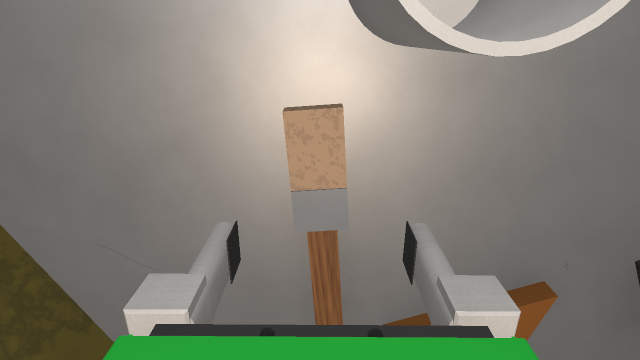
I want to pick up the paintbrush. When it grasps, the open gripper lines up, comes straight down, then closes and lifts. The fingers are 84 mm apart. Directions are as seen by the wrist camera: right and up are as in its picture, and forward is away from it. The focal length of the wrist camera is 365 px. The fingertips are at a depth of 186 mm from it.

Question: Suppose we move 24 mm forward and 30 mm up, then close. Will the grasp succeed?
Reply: Yes

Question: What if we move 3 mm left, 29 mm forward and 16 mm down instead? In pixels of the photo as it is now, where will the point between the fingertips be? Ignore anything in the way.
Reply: (315, 259)

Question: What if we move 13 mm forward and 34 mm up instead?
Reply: (321, 174)

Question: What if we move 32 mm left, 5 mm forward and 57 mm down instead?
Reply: (260, 348)

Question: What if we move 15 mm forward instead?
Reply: (322, 236)

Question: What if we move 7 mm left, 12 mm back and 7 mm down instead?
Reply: (306, 259)

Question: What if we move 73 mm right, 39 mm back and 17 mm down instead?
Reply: (503, 299)

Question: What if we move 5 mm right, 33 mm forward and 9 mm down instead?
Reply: (330, 246)
